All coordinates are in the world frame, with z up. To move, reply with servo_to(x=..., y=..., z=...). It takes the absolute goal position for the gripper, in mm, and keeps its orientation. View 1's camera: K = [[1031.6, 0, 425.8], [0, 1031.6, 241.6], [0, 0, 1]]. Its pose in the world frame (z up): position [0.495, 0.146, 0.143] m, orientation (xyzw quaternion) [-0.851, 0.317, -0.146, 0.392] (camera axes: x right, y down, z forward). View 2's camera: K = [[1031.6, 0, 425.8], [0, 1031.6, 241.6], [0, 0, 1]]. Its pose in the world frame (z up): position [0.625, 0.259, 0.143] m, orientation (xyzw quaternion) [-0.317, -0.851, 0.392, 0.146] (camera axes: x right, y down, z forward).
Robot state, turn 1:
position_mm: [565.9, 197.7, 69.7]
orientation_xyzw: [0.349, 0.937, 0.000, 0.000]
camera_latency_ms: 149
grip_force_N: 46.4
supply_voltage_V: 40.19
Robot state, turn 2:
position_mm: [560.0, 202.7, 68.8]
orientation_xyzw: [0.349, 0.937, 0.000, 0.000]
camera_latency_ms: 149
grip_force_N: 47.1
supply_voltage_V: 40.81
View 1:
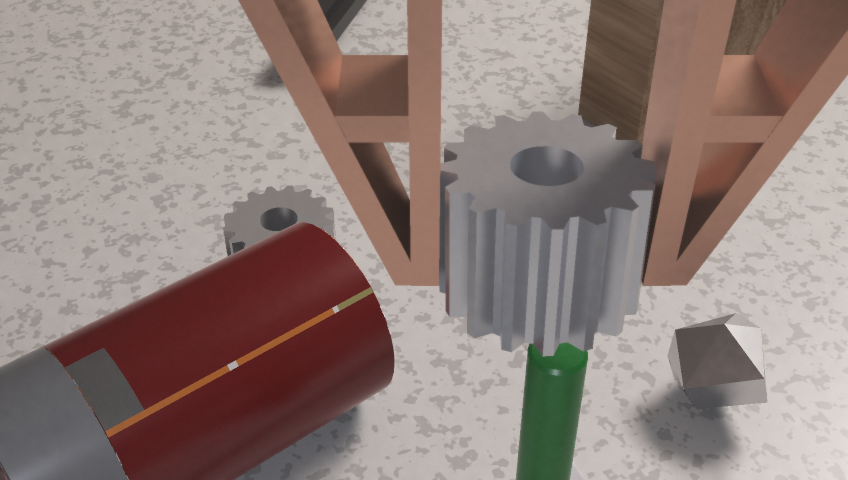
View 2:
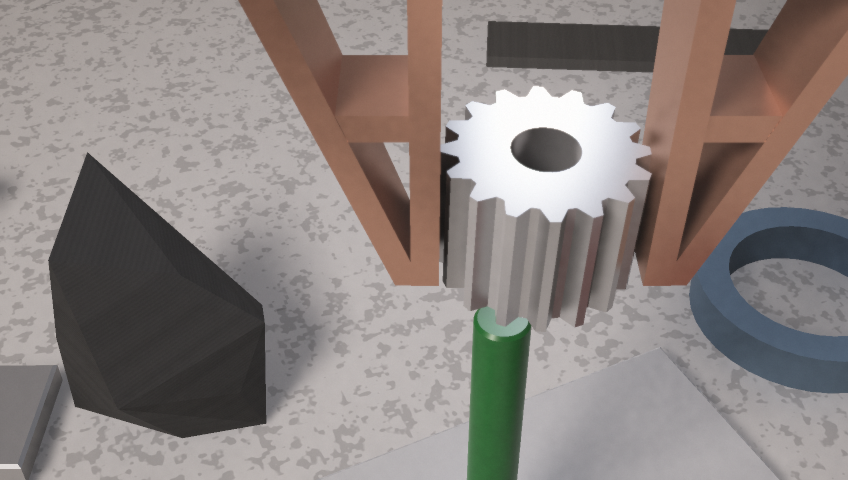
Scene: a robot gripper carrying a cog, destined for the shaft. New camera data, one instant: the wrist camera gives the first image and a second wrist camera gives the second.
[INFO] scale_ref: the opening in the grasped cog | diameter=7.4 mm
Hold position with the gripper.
servo_to(x=560.0, y=202.7, z=68.8)
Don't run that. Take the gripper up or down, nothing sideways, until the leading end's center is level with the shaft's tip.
servo_to(x=560.0, y=202.7, z=59.1)
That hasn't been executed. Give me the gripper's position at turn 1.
[565.9, 197.7, 69.7]
